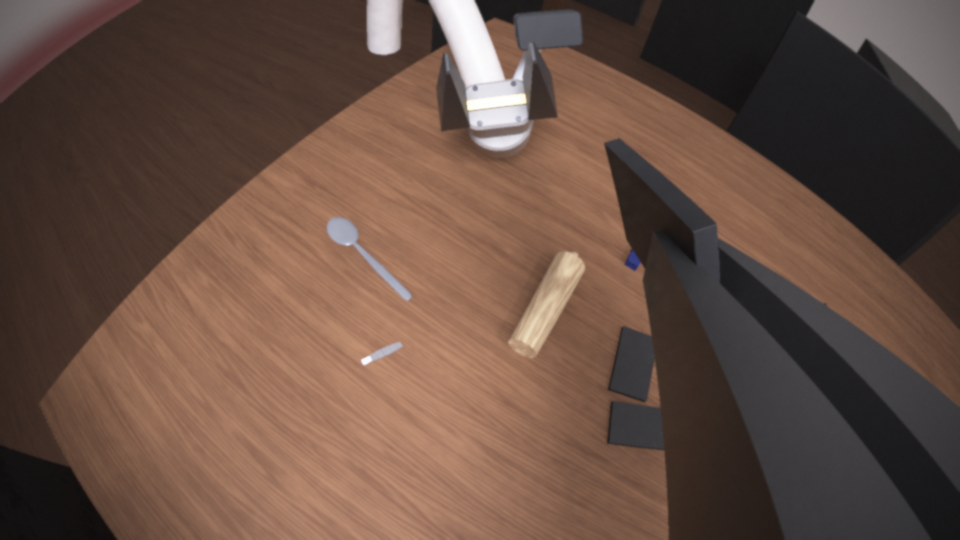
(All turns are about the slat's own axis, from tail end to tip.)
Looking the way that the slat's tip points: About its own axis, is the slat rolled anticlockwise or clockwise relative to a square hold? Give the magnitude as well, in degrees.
21° anticlockwise
